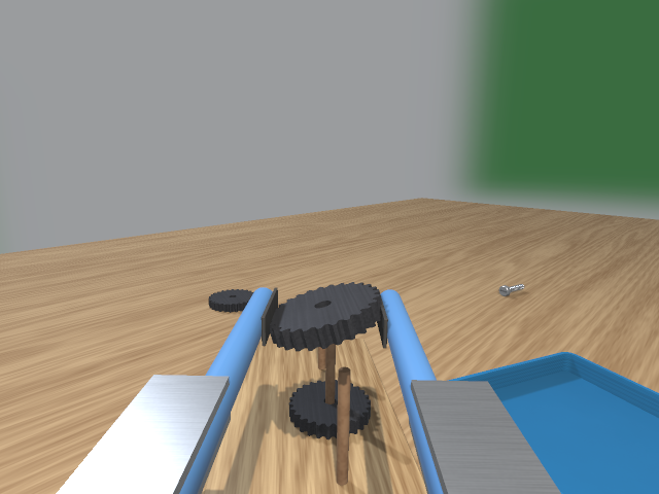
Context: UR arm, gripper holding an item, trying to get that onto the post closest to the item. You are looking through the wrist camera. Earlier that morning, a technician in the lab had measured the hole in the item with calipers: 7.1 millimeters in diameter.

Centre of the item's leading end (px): (327,322)
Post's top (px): (344,369)
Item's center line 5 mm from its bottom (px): (324,310)
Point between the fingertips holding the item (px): (326,300)
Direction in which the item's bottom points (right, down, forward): [0.24, 0.95, 0.22]
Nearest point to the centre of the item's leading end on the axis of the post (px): (345,318)
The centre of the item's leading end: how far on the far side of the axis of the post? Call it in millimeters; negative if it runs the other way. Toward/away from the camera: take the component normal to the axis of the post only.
-4.4
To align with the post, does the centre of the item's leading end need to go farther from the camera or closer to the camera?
Farther
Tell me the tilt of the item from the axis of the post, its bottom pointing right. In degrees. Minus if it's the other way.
15
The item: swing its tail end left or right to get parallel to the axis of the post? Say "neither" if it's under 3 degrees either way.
Right
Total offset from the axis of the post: 8.6 mm
